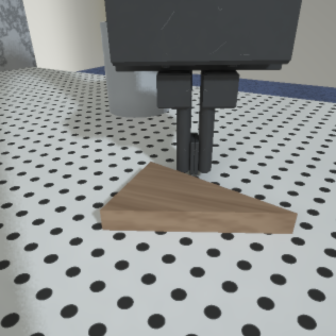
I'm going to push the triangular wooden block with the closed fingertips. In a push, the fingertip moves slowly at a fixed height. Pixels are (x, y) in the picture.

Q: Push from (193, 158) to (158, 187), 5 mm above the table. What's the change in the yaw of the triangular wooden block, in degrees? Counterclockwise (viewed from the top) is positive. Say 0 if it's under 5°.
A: 25

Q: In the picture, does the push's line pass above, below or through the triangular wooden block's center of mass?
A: Above it

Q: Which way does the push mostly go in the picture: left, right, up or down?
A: left
